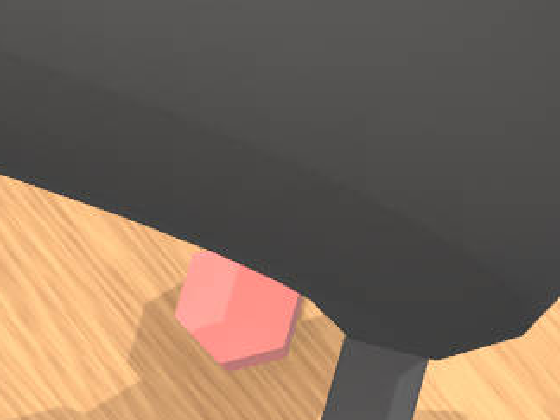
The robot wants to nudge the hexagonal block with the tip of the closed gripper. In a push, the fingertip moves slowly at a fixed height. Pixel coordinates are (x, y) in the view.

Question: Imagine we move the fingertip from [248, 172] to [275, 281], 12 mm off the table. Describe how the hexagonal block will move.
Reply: It slides, and turns clockwise by about 30° (seen from above).
